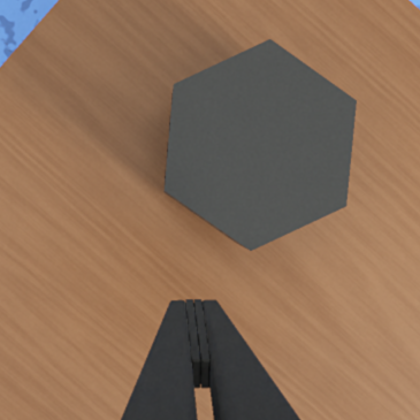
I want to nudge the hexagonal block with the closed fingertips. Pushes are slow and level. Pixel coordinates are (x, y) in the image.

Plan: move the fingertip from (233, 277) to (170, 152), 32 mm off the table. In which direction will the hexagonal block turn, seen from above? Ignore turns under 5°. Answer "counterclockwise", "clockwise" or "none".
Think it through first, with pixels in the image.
In the image, it goes mostly up.
The center of mass is at (251, 150). Projected to the push's height, it's at (256, 147).
The push's line passes left of the center of mass.
Pushing up, left of the center of mass, turns it clockwise.
Answer: clockwise
